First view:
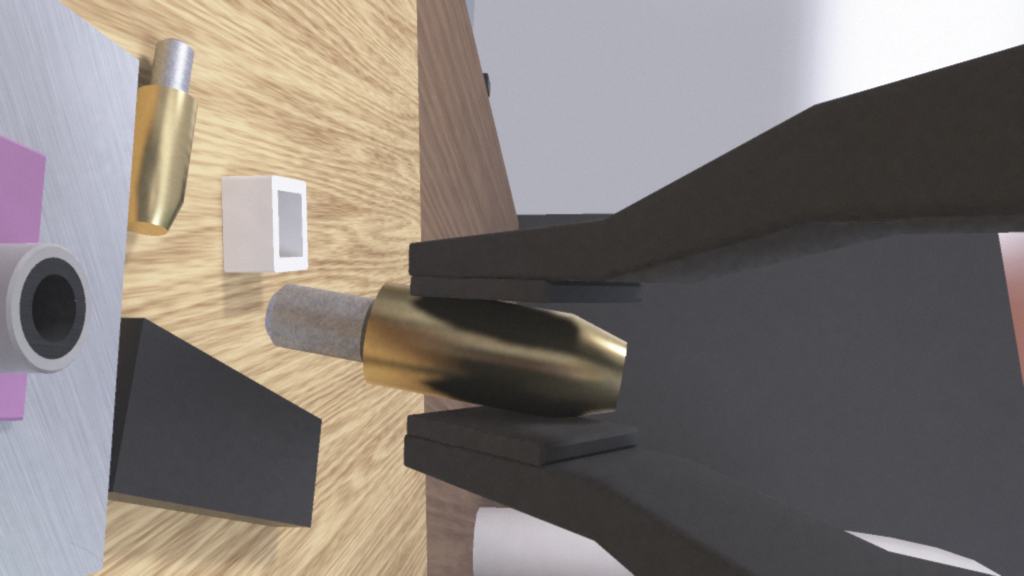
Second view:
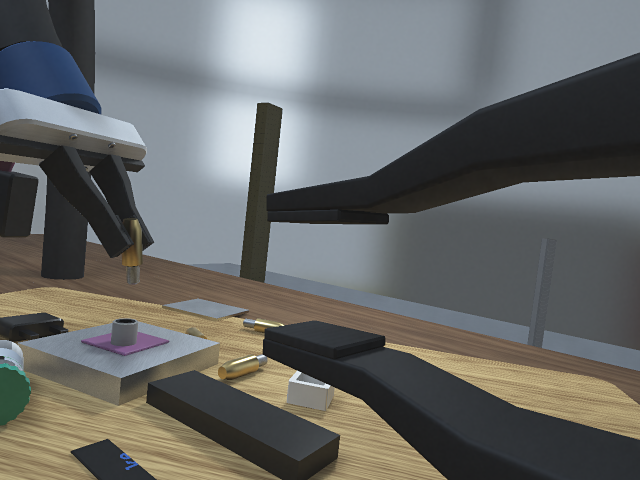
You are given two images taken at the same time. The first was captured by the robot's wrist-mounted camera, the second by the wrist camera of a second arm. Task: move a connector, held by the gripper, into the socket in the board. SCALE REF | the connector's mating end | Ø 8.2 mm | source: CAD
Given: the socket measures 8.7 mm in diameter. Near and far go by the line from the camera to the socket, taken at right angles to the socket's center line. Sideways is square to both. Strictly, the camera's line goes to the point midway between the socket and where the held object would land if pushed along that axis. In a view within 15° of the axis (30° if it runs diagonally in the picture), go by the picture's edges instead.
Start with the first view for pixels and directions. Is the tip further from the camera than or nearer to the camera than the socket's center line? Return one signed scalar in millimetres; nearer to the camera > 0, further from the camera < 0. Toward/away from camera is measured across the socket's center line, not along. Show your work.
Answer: The first view: tip at (274, 313), socket at (54, 308)
The second view: tip at (133, 283), socket at (125, 321)
Let g be the gap along the axis, d the offset away from the first view's camera, and s the offset downward in the first view
s ≈ 0.7 mm
In the first view it looks 24.8 mm out along the axis: 0.82 g + 0.57 d = 24.8
In the second view it looks 25.5 mm out along the axis: 0.97 g - 0.17 d - 0.19 s = 25.5
Solving: g = 27.2 mm, d = 4.4 mm
=> -4.4
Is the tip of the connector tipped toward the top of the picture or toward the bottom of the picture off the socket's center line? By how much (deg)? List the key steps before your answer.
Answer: Tip at (274, 313)
30 mm back along its center line: (504, 355)
If it were straight, that would be at (508, 313)
The difference has a component of 42.4 px toward the bottom of the picture
At about 8.07 px/mm, that's 42.4 / 8.07 = 5.3 mm
Its tail end leans asin(5.3 / 30) = 10° that way, so its tip points toward the top of the picture
=> Up, 10 degrees
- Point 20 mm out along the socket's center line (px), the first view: (205, 307)
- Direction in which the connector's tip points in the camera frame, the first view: [-0.98, -0.17, 0.11]
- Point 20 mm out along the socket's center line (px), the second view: (128, 292)
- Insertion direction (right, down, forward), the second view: [-0.11, 0.99, 0.05]
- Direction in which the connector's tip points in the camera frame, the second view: [-0.05, 0.97, 0.22]
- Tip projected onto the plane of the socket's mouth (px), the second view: (129, 322)
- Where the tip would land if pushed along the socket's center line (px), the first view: (74, 313)
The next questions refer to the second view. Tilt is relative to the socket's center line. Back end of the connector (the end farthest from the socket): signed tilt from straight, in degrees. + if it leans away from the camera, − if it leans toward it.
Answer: -8°
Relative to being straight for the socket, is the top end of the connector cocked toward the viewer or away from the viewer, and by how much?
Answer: Toward the viewer, 8°
